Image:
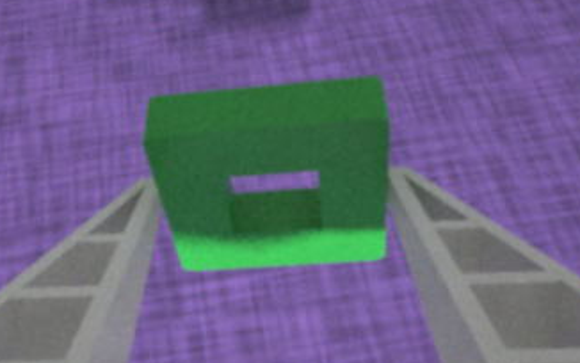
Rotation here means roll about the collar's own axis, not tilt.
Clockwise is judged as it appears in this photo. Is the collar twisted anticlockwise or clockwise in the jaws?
Anticlockwise
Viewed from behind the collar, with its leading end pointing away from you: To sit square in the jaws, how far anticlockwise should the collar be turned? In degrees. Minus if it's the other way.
-4
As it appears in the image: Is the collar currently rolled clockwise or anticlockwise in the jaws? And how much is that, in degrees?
4 degrees anticlockwise
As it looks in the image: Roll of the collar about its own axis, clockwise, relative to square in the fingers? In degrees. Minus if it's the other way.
-4
